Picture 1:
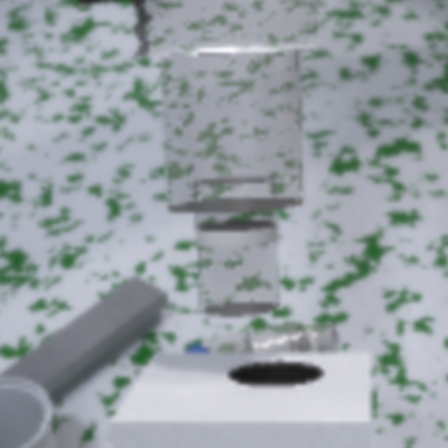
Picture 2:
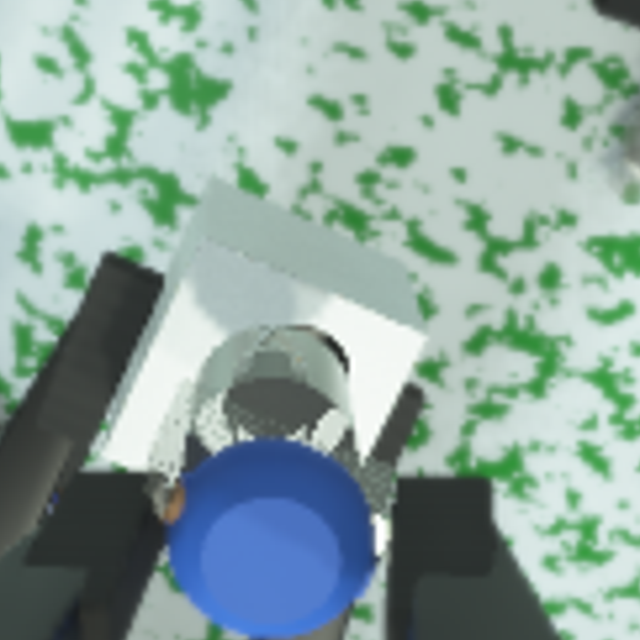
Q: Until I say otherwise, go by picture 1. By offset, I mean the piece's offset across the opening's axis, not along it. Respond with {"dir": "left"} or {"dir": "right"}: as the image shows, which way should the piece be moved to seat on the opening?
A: {"dir": "right"}
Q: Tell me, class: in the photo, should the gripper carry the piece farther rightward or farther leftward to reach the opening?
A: It should carry it farther rightward.
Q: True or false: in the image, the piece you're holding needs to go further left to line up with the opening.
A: False
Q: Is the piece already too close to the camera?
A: No
